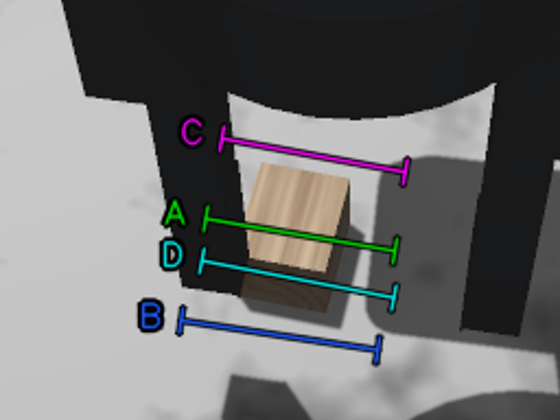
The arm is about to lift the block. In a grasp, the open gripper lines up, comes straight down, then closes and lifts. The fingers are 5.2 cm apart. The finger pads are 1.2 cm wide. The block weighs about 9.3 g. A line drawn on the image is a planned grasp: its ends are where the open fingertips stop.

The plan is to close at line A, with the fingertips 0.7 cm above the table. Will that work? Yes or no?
Yes
